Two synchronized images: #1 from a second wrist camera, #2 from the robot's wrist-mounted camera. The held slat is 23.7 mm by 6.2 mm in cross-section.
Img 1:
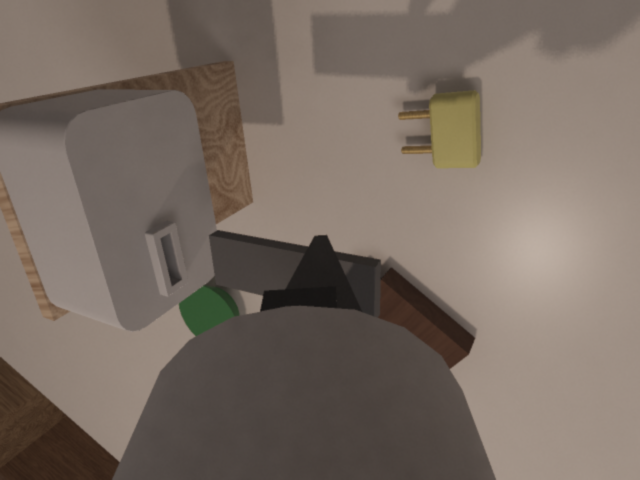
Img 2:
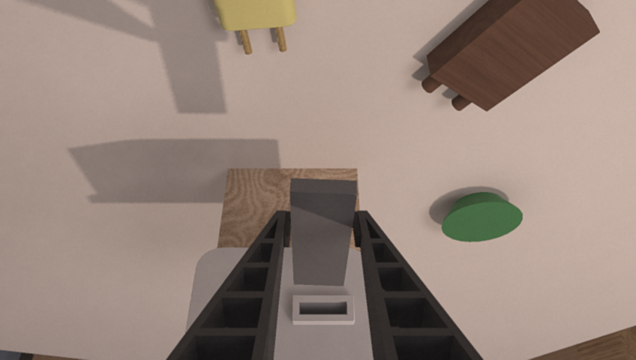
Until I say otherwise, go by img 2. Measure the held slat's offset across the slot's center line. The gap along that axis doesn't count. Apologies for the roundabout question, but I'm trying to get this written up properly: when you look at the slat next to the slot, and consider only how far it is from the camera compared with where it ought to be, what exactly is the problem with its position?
It's too far from the camera

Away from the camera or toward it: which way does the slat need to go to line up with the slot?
toward

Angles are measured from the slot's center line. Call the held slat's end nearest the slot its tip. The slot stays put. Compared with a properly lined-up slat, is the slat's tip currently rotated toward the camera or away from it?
The tip is rotated 2° toward the camera.

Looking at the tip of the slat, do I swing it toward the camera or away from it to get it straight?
Away

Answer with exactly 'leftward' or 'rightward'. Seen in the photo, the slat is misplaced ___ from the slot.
leftward

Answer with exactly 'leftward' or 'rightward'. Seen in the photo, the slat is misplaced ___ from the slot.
leftward
